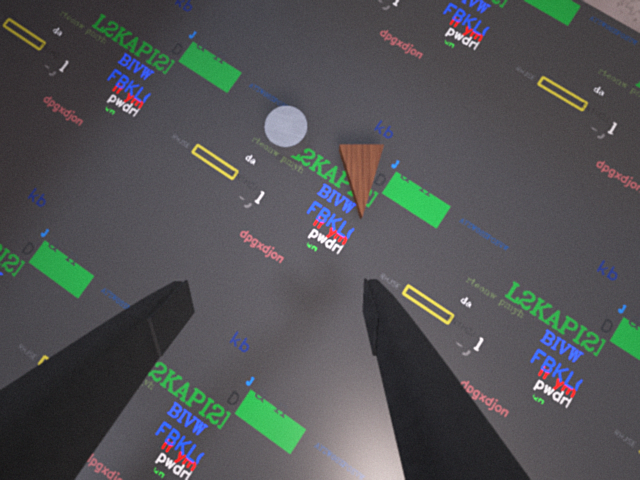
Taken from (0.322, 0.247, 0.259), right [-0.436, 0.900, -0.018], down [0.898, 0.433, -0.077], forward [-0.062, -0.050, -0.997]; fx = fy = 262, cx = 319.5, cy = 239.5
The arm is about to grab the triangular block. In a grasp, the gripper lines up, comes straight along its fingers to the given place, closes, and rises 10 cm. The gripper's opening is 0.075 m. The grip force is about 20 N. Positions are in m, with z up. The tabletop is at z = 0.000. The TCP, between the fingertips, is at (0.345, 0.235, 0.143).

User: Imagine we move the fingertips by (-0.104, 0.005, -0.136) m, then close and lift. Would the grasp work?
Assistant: Yes
